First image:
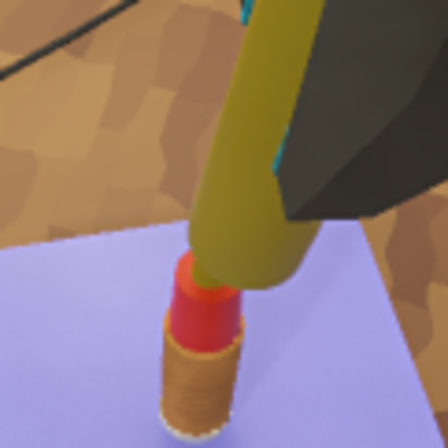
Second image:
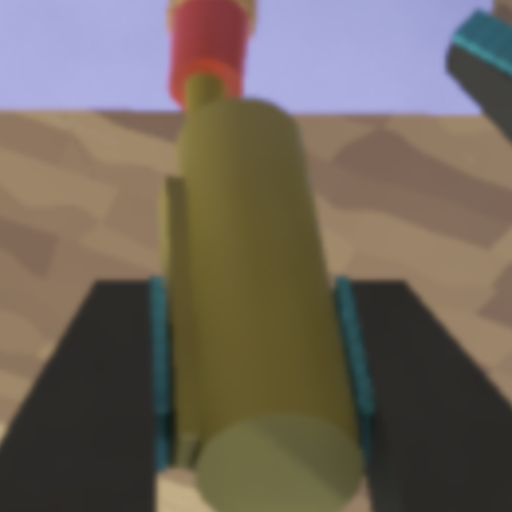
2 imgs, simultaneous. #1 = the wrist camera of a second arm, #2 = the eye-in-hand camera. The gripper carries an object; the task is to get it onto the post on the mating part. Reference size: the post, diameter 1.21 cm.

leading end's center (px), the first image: (246, 238)
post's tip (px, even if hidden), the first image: (213, 235)
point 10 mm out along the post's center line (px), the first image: (218, 191)
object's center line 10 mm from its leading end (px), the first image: (263, 198)
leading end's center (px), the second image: (239, 147)
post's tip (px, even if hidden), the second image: (201, 134)
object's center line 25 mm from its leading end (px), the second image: (255, 275)
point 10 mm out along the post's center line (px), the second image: (197, 185)
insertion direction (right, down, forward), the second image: [0.10, -0.60, 0.79]
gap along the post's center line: 6 mm
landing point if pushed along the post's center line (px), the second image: (241, 118)
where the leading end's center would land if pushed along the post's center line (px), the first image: (242, 262)
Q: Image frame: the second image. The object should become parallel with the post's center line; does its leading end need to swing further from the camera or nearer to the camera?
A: nearer
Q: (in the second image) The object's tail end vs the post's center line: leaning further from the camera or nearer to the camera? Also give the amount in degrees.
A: nearer, 6.3 deg
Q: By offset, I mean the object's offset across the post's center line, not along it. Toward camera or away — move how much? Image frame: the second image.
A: 3 mm away from the camera.
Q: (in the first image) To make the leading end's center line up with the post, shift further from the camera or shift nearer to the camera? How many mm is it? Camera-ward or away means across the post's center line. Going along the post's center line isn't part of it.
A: further, 4 mm
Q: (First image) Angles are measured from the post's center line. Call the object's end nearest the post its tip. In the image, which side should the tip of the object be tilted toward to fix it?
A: Right
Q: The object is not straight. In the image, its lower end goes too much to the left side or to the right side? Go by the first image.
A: left
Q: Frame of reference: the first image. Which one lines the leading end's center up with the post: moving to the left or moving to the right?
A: left
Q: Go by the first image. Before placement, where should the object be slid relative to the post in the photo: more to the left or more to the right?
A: It should be slid more to the left.
